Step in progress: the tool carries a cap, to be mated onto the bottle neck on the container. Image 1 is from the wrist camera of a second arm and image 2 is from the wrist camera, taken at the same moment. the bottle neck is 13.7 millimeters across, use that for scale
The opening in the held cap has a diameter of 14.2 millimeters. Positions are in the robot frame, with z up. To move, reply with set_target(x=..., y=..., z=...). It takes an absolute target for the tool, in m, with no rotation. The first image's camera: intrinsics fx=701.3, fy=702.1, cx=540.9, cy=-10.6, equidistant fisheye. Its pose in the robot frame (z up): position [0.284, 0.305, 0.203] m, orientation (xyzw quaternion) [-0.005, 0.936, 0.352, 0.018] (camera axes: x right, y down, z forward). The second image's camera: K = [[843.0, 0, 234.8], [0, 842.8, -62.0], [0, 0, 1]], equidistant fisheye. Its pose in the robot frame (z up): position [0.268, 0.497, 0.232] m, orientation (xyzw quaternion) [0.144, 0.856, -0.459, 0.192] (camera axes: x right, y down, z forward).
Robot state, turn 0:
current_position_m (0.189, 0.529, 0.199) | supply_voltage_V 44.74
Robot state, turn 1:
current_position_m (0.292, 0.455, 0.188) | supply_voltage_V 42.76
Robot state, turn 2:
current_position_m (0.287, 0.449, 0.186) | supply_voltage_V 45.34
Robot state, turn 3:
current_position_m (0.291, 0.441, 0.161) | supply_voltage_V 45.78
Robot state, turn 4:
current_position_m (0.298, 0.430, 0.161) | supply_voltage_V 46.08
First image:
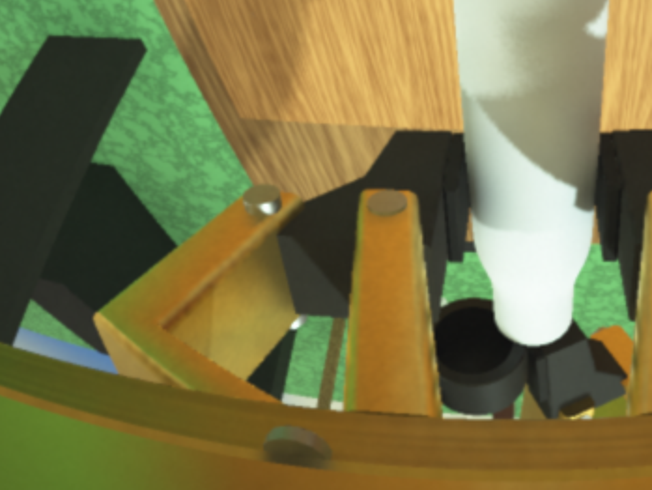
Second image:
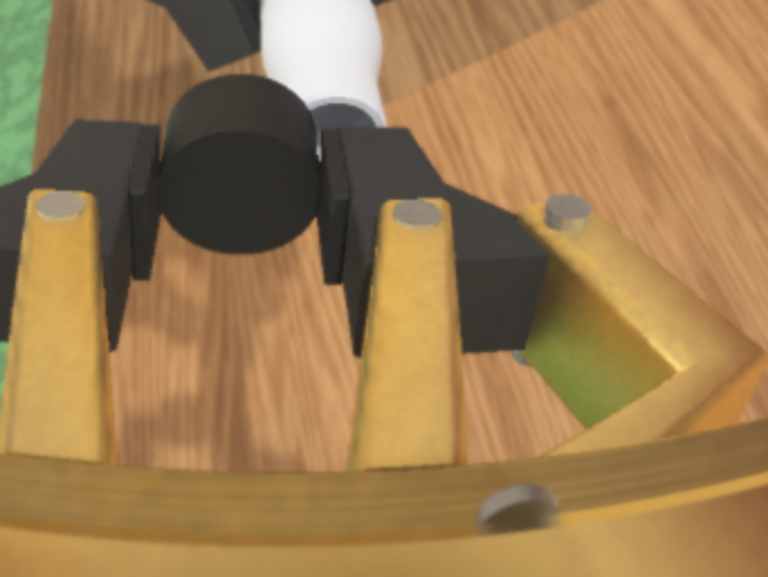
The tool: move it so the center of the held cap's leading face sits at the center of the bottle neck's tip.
set_target(x=0.288, y=0.431, z=0.155)
